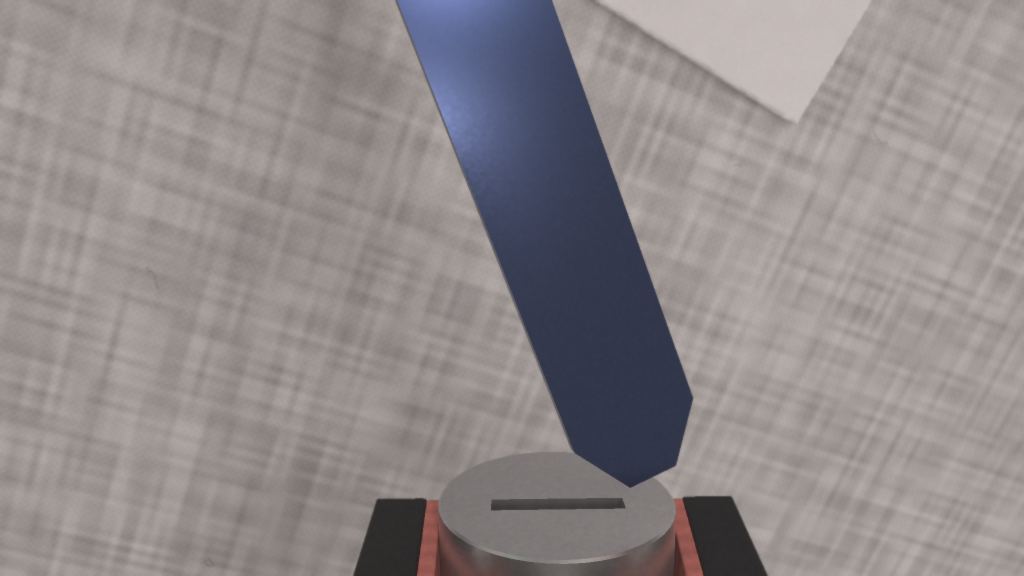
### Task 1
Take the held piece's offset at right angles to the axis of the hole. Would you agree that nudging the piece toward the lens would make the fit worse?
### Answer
Yes
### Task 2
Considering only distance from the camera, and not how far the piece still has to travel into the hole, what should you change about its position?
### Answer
Move it farther from the camera
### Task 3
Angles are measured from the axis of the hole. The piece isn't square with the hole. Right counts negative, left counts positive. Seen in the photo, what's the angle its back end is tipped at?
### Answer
20°
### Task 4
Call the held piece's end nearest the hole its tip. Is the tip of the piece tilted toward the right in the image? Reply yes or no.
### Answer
yes
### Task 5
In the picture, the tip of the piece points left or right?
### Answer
right
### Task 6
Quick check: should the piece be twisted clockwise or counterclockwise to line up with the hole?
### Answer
clockwise
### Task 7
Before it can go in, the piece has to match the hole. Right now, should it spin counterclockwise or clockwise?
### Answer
clockwise
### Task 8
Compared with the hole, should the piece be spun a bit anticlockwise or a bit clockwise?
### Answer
clockwise
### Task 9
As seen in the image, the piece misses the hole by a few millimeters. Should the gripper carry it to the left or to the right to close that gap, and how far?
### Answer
To the left, 13 mm
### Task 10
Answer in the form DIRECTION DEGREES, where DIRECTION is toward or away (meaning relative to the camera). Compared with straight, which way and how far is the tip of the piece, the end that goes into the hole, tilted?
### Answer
away 3
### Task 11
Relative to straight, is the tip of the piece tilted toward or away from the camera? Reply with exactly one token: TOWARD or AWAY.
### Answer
AWAY
